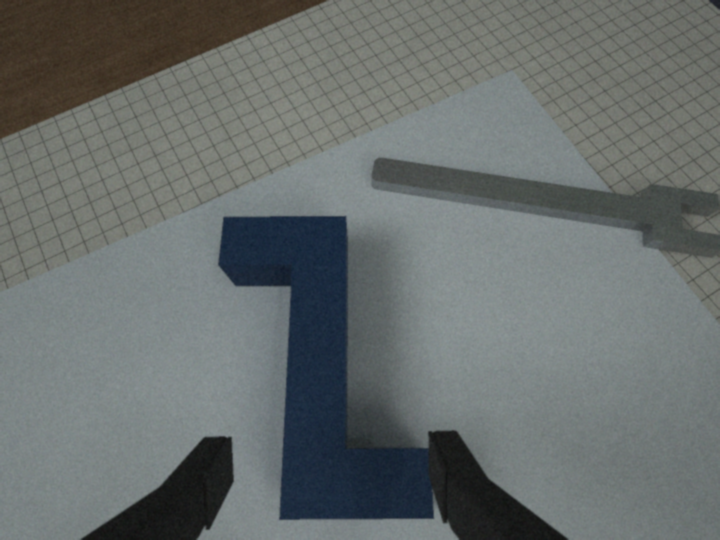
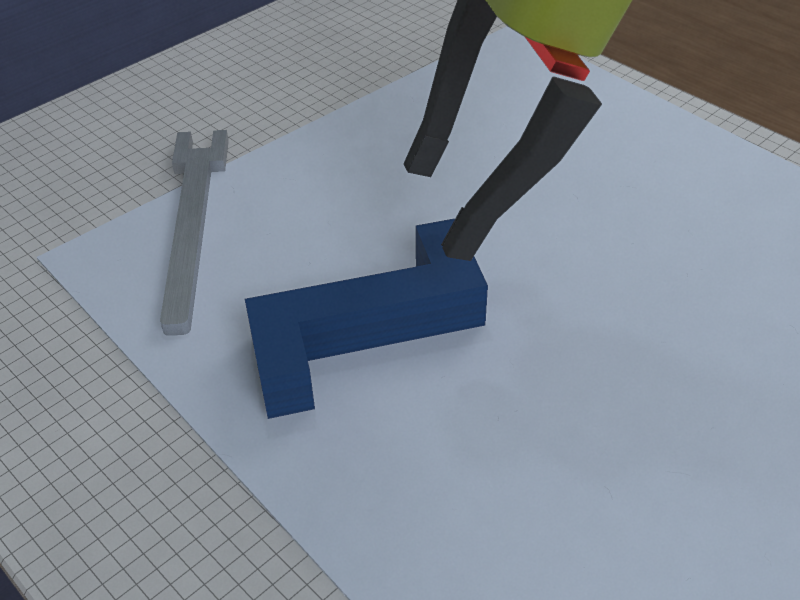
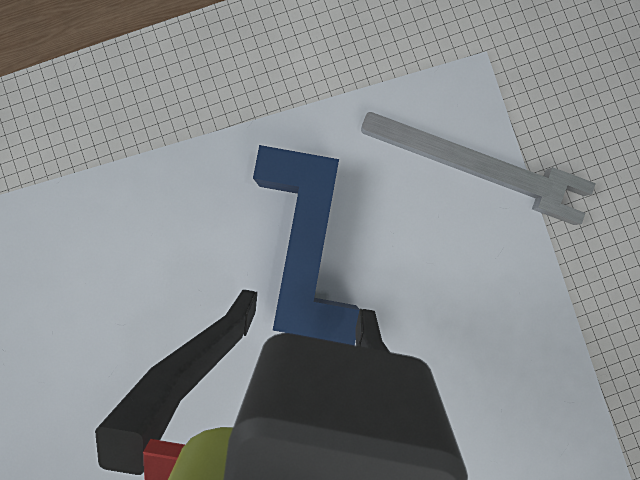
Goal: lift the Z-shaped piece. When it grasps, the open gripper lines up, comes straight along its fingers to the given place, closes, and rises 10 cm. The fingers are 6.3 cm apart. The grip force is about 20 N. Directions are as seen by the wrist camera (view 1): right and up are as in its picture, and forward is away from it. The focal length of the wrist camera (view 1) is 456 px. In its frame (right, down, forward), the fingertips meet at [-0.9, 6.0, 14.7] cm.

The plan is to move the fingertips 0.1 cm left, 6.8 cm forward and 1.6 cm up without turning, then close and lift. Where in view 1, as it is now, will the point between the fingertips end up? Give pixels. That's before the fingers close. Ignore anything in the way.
[337, 362]

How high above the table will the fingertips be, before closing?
1.6 cm

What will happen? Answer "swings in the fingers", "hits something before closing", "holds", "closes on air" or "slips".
holds
